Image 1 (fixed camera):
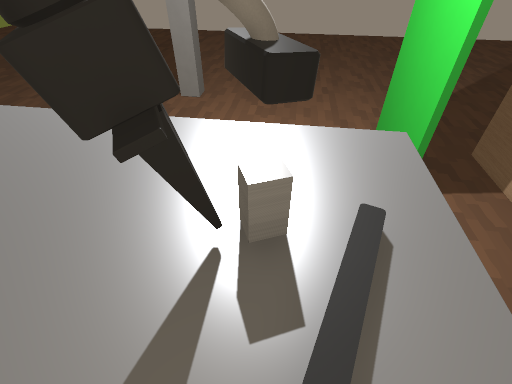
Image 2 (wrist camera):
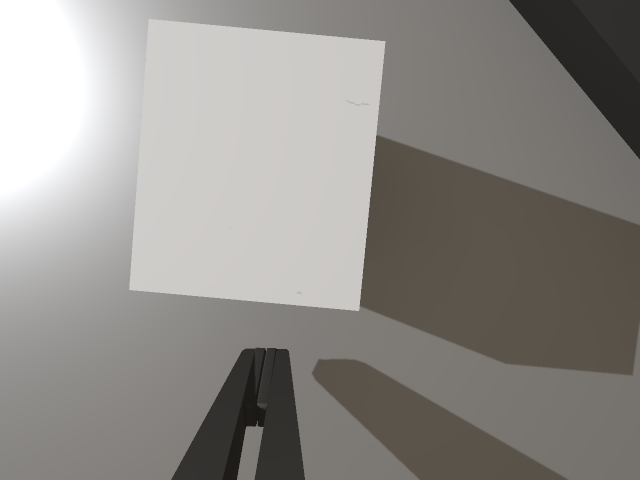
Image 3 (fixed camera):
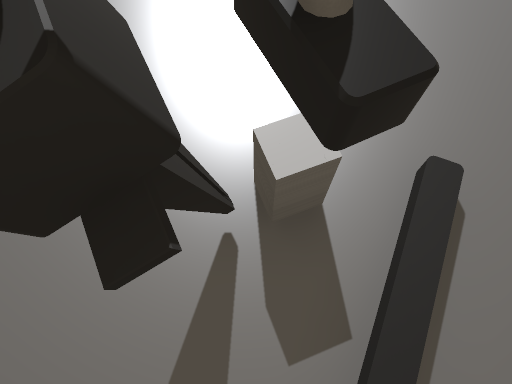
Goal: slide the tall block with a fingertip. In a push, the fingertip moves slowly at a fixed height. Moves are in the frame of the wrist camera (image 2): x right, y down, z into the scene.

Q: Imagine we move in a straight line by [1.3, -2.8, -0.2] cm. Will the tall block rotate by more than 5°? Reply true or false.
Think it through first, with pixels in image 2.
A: The push goes from [266, 357] to [322, 236].
In image 2, it goes mostly up.
The center of mass is at [276, 182]. Projected to the push's height, it's at [283, 186].
The push's line passes right of the center of mass.
Pushing up, right of the center of mass, turns it counterclockwise.
Answer: true
